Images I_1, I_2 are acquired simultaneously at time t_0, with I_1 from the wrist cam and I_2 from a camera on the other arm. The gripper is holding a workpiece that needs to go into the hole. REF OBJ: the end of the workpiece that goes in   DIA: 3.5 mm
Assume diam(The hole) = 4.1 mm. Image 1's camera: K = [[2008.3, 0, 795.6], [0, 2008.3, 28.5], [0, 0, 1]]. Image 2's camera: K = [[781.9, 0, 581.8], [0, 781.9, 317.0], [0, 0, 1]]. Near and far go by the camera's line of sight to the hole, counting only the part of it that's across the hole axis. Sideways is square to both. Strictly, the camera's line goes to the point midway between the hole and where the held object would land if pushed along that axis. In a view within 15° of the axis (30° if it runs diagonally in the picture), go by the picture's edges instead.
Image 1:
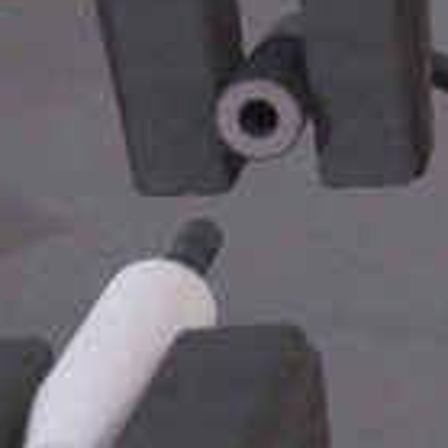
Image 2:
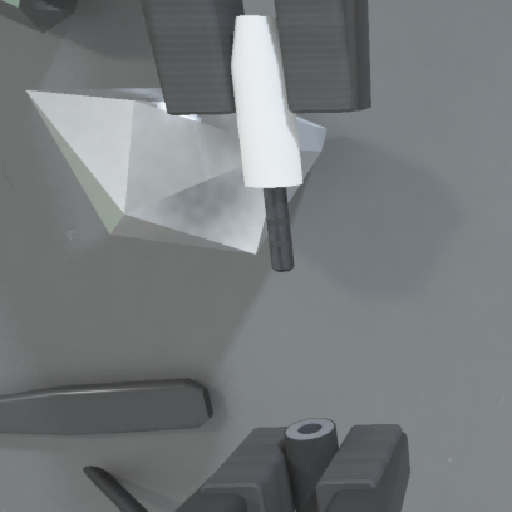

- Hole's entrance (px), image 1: (258, 118)
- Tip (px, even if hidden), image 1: (203, 235)
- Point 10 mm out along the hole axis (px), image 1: (236, 152)
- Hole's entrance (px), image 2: (309, 429)
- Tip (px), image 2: (283, 270)
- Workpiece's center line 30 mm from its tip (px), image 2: (262, 78)
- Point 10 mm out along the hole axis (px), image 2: (302, 376)
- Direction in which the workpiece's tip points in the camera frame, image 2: [0.00, 0.96, 0.28]
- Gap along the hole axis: 28.3 mm
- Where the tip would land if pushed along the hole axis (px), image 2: (305, 426)
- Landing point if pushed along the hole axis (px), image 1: (270, 129)
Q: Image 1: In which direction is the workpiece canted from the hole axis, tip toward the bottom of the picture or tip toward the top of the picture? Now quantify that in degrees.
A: Up, 3°
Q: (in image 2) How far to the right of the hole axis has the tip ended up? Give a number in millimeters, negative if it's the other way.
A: -0.6
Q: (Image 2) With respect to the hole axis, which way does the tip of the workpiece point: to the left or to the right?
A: Left
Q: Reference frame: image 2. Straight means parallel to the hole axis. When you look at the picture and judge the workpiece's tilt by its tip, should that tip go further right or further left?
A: The tip should go further right.
